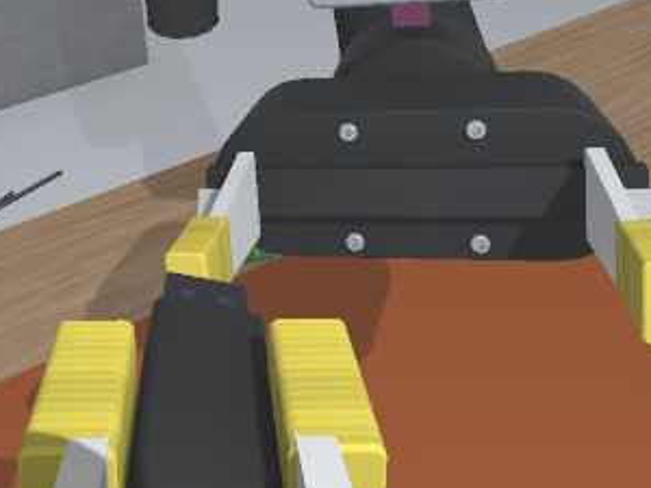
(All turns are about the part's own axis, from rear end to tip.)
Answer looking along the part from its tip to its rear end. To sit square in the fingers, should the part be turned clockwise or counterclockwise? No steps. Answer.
Clockwise
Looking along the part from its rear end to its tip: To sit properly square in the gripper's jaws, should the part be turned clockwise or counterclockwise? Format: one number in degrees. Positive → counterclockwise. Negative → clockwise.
+12
